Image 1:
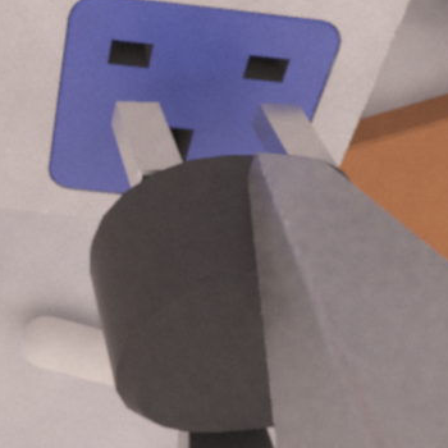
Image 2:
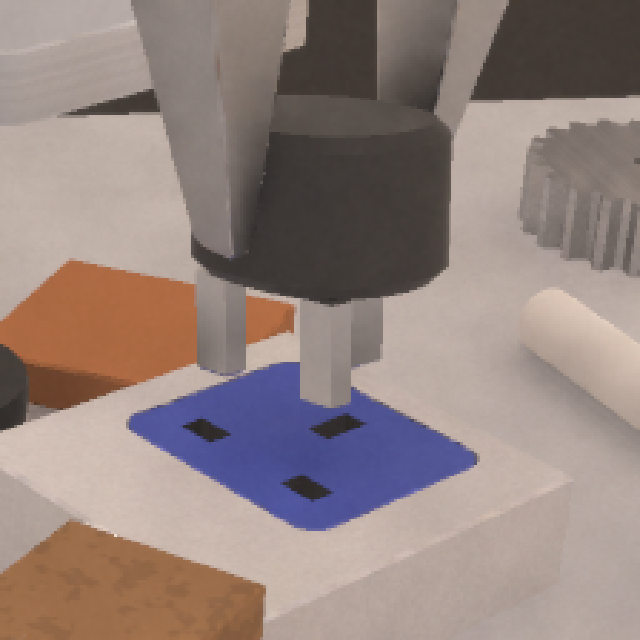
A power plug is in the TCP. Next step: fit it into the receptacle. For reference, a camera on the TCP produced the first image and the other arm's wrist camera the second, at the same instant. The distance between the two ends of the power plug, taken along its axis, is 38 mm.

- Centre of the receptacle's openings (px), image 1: (185, 111)
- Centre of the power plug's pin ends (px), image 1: (190, 159)
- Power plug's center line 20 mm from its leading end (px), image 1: (230, 256)
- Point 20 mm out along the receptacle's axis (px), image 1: (203, 186)
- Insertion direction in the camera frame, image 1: [0.00, -0.59, 0.81]
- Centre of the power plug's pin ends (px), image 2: (318, 374)
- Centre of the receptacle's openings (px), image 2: (301, 440)
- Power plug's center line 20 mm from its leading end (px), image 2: (319, 239)
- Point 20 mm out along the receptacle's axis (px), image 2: (311, 317)
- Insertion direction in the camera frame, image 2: [-0.07, 0.82, 0.56]
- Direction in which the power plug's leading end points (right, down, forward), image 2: [-0.01, 0.91, 0.42]
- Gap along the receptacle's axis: 10.3 mm
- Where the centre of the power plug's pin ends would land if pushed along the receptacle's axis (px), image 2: (313, 435)
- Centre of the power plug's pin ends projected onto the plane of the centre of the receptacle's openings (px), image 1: (182, 123)

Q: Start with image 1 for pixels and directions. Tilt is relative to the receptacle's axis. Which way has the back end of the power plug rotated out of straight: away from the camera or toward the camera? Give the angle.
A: Away from the camera, 7°

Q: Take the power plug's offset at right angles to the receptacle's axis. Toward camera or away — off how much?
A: 2.2 mm away from the camera.

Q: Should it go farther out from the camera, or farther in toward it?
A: Farther in toward the camera, 2.2 mm.

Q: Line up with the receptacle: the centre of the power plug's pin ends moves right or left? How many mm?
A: 1.0 mm right

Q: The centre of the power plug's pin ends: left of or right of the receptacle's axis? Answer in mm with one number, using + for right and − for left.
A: -1.0

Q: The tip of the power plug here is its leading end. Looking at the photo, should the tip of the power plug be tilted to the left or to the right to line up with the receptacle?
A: To the right.

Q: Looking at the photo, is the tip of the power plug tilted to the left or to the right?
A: To the left.

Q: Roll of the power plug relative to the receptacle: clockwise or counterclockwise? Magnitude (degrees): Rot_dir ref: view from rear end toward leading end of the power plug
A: 0°
